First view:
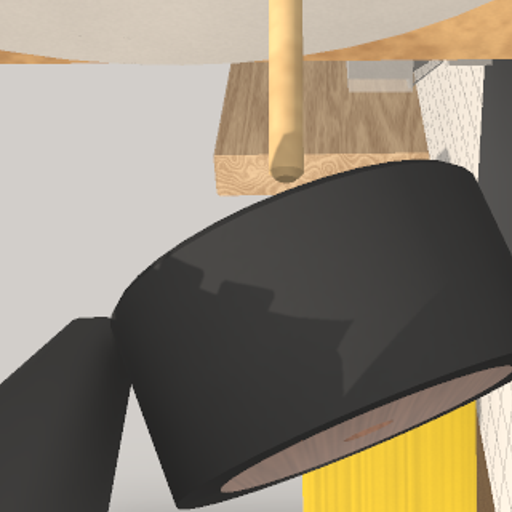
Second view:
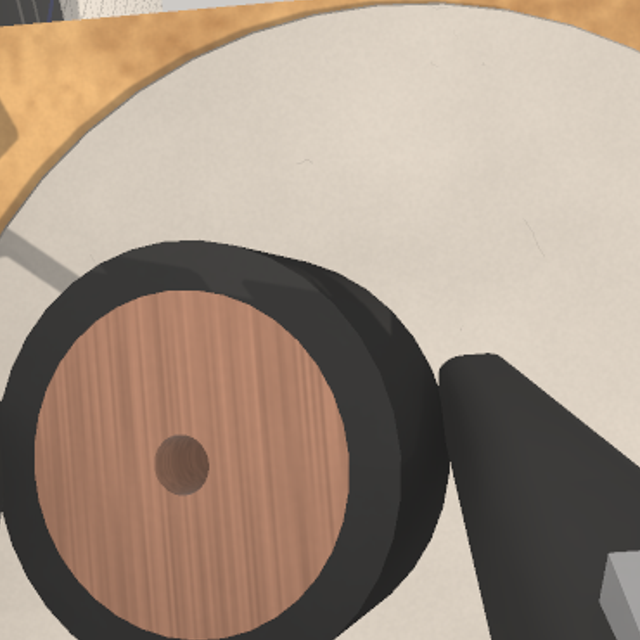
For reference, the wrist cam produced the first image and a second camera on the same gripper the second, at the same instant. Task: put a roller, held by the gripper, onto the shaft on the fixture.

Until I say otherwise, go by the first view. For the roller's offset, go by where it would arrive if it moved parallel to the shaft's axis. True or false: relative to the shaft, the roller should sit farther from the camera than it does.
True
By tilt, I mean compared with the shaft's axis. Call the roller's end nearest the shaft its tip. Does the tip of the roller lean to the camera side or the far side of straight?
It leans to the far side, by 2°.
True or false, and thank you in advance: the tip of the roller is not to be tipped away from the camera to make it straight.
True
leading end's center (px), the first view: (295, 256)
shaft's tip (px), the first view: (286, 179)
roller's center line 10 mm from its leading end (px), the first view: (332, 344)
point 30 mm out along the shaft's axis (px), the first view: (287, 467)
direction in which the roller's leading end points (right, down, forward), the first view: [-0.38, -0.90, 0.22]
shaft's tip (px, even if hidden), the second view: (272, 433)
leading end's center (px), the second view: (263, 446)
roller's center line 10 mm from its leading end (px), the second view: (224, 455)
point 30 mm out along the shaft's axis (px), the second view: (271, 447)
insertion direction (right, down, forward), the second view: [0.04, 0.03, 1.00]
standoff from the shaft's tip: 8.7 mm
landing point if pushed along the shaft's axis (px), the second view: (264, 442)
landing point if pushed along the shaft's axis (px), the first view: (295, 175)
